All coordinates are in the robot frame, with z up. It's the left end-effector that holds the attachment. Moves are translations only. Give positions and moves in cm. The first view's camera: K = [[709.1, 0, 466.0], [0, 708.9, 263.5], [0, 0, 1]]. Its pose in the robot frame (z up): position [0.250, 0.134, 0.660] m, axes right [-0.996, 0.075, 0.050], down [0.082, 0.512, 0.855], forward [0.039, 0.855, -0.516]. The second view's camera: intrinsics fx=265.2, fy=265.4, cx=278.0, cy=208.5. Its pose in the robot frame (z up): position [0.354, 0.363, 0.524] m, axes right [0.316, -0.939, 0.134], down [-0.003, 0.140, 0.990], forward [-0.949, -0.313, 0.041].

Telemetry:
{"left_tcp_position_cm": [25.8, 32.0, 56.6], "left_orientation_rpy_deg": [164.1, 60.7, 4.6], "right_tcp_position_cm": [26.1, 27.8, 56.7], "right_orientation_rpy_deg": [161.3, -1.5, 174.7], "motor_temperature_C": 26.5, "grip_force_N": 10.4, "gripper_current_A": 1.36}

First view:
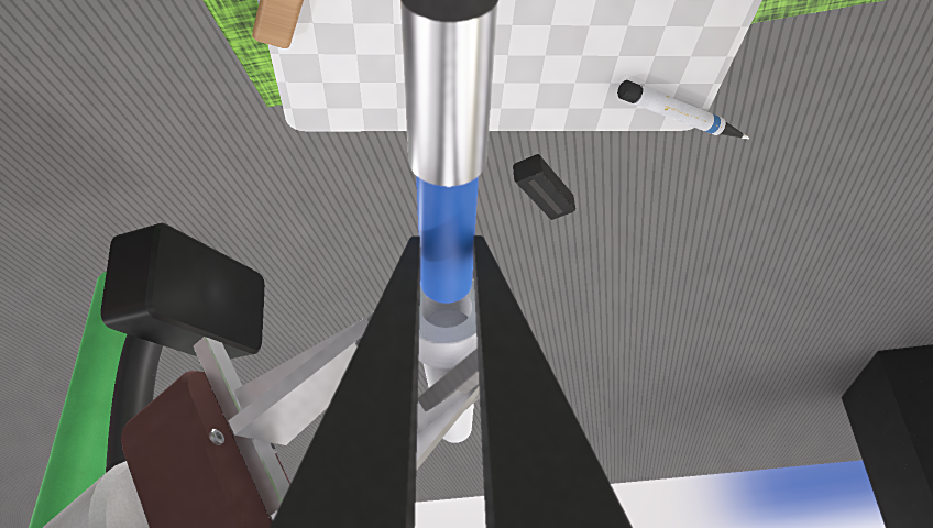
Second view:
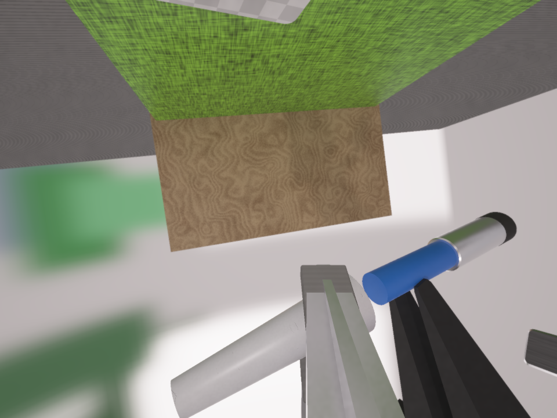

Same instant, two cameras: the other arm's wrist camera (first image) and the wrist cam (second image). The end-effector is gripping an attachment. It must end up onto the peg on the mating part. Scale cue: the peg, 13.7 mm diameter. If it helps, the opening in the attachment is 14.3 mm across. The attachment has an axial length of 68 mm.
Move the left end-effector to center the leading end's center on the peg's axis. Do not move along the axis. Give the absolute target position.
[25.8, 32.0, 56.6]
